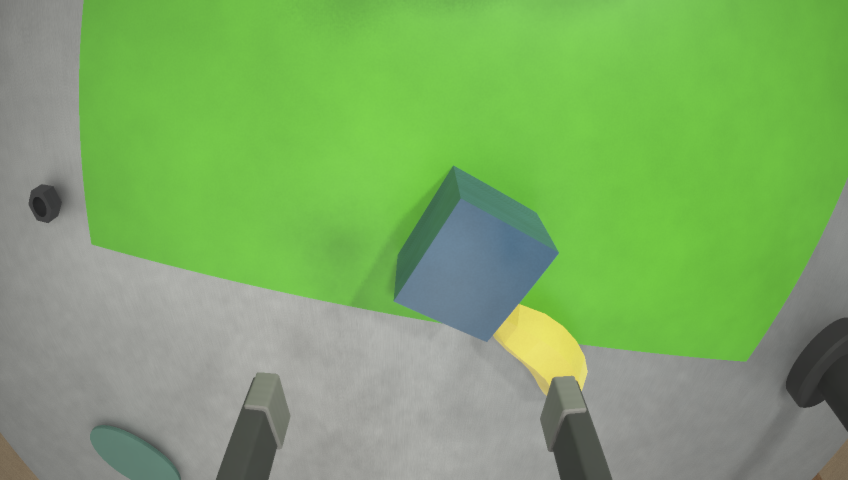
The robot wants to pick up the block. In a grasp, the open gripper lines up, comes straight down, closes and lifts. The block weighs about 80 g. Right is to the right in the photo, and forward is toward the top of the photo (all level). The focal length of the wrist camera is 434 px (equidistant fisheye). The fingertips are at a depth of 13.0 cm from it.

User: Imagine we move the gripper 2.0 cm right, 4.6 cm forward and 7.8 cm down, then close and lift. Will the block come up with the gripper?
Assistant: No
